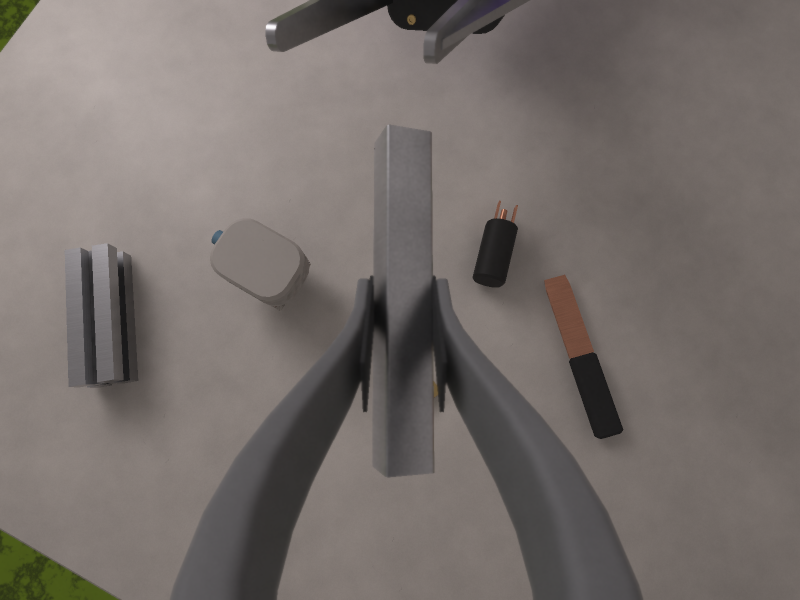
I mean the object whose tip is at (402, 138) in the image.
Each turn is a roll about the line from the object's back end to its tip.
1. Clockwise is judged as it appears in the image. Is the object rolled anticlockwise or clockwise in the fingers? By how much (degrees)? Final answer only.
clockwise, 20°
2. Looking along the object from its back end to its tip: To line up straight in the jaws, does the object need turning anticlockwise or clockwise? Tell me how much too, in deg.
anticlockwise, 20°
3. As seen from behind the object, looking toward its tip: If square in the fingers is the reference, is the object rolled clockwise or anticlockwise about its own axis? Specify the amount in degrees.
clockwise, 20°
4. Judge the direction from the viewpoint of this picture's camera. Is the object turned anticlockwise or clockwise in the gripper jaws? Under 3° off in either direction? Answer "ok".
clockwise
